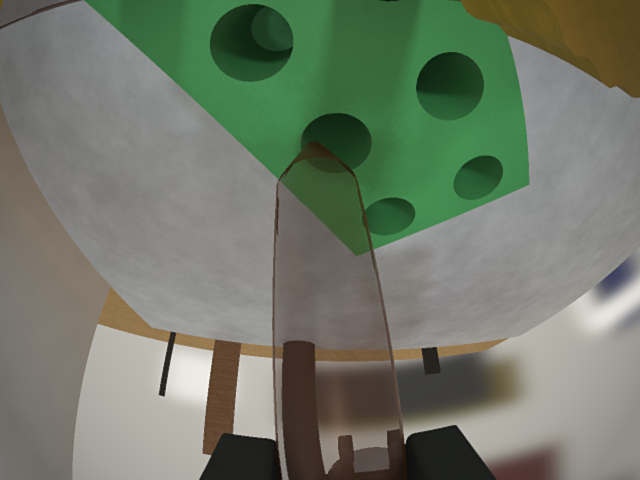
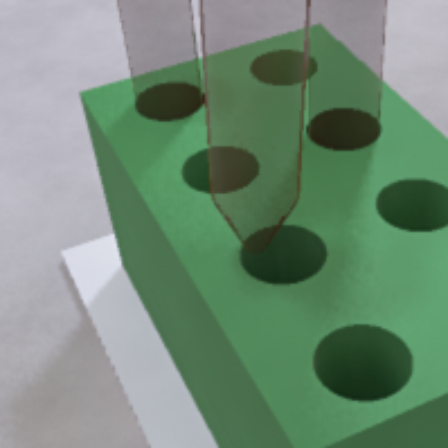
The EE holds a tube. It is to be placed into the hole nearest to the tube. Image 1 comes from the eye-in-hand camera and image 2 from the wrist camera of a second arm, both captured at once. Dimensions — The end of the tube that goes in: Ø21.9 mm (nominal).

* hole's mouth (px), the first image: (336, 145)
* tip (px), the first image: (313, 147)
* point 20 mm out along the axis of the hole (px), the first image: (339, 182)
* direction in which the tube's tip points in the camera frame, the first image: [-0.07, -0.82, 0.57]
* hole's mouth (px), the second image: (283, 253)
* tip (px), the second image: (255, 246)
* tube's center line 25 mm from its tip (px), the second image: (255, 175)
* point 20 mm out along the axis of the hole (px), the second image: (280, 194)
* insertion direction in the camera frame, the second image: [0.04, 0.68, 0.73]
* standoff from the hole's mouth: 2 mm
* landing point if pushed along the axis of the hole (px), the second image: (256, 251)
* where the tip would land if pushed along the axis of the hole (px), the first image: (313, 144)
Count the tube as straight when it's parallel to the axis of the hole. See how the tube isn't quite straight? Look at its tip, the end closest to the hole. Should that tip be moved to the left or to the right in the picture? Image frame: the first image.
Right
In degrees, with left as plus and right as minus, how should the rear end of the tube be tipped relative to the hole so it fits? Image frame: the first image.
+3.8°
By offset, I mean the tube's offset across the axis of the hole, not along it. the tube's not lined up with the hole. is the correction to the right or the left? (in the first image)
to the right
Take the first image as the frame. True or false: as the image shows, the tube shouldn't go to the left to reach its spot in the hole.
True
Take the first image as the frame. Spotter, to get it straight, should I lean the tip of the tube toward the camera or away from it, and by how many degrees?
Away from the camera, 4.1°
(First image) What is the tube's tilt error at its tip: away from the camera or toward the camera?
The tip is off by 4.1° toward the camera.
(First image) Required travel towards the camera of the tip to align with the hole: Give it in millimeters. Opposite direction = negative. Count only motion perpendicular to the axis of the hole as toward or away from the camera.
0
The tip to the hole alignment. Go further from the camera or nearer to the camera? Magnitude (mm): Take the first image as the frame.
0 mm
